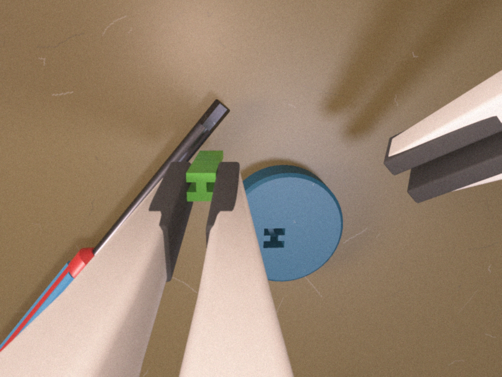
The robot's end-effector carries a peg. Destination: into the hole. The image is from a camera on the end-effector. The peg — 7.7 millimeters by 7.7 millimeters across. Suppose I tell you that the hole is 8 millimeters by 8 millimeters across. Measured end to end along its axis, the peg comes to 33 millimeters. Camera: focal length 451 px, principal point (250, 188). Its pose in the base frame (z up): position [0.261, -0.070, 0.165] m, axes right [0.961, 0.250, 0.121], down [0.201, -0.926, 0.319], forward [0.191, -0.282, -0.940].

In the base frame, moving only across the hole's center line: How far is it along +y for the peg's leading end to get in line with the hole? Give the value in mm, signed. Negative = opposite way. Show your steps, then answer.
Move right ≈ 13.0 mm, along [0.86, 0.51, 0.00]
Move farther from the camera ≈ 37.5 mm, along [0.51, -0.86, 0.00]
y: 13.0 × 0.51 + 37.5 × -0.86 = -25.6 mm
=> -25.6
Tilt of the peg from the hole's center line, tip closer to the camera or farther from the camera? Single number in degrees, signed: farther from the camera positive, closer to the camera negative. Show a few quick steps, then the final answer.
Tip at (211, 161)
30 mm back along its center line: (202, 184)
If it were straight, that would be at (216, 191)
The difference has a component of 10.3 px closer to the camera
At about 3.55 px/mm, that's 10.3 / 3.55 = 2.9 mm
Its rear end leans asin(2.9 / 30) = 6° that way, so its tip points farther from the camera
=> 6
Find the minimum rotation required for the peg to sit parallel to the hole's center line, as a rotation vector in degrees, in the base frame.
[2, 8, 0]
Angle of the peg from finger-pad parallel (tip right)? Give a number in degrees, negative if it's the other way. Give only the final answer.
0
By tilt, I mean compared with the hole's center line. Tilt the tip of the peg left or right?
Left
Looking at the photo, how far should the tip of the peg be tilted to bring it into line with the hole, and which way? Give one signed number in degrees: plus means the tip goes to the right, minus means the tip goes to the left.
-6°
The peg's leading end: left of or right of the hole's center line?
Left
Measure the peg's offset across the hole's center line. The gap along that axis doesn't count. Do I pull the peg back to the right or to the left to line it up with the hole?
right
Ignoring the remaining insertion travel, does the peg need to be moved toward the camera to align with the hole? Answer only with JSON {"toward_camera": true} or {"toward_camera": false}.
{"toward_camera": false}
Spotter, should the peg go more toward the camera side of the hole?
No
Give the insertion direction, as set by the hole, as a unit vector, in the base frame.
[0.00, 0.00, -1.00]
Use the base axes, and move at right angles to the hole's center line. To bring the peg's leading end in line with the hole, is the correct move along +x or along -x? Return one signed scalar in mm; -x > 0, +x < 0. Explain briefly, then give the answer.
Move right ≈ 13.0 mm, along [0.86, 0.51, 0.00]
Move farther from the camera ≈ 37.5 mm, along [0.51, -0.86, 0.00]
x: 13.0 × 0.86 + 37.5 × 0.51 = 30.3 mm
=> -30.3
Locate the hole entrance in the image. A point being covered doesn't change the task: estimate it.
(274, 238)
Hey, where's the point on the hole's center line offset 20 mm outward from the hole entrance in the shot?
(284, 263)
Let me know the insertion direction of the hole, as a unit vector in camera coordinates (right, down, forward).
[-0.12, -0.32, 0.94]
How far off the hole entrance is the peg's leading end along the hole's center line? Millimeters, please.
7.5 mm
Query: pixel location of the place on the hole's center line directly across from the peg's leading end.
(277, 247)
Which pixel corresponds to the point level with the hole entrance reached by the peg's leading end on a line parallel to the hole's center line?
(211, 156)
